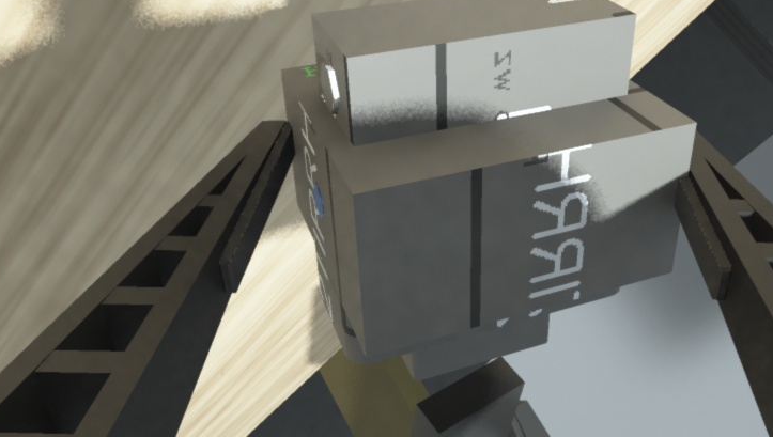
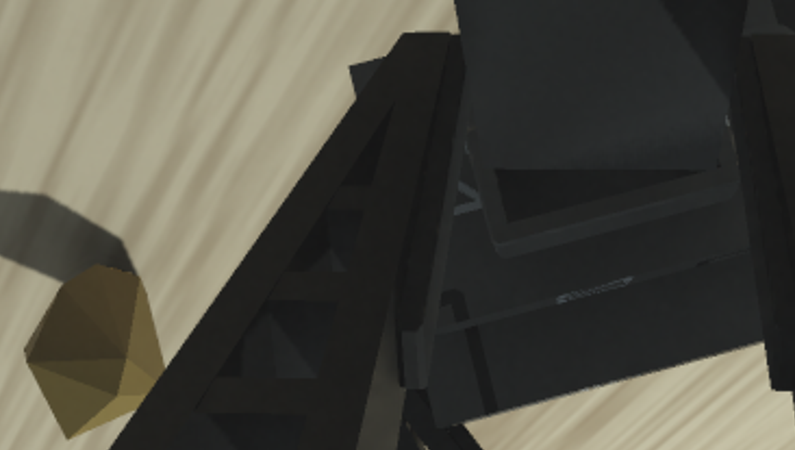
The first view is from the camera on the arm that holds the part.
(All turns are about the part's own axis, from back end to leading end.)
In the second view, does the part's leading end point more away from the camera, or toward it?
toward

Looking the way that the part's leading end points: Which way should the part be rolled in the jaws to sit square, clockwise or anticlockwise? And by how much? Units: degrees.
24° clockwise

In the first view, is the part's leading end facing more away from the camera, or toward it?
away

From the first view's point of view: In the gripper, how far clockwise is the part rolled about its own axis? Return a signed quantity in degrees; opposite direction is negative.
-24

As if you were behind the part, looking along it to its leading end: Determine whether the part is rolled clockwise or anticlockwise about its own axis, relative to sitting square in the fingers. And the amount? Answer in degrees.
24° anticlockwise
